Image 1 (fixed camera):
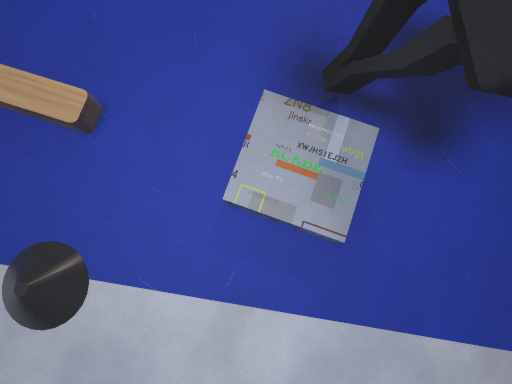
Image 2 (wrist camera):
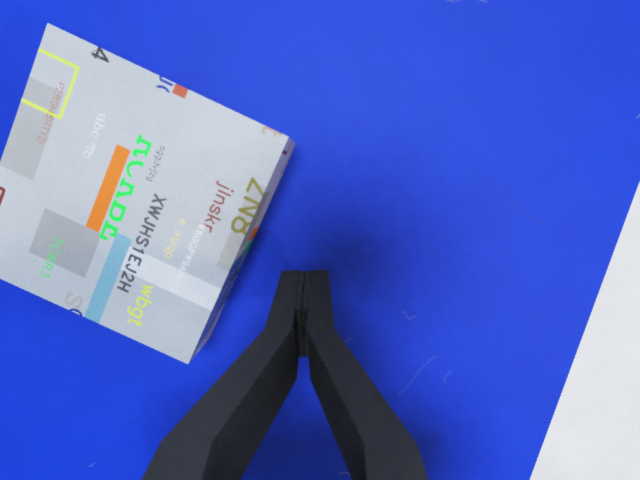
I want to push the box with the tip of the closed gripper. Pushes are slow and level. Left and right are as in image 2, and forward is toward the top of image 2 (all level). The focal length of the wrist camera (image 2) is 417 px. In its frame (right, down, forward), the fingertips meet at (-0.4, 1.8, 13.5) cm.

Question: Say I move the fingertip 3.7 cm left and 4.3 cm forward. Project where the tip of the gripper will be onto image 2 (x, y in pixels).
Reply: (189, 159)

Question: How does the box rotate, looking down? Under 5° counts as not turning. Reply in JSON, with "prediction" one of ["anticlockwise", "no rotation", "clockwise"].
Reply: {"prediction": "anticlockwise"}
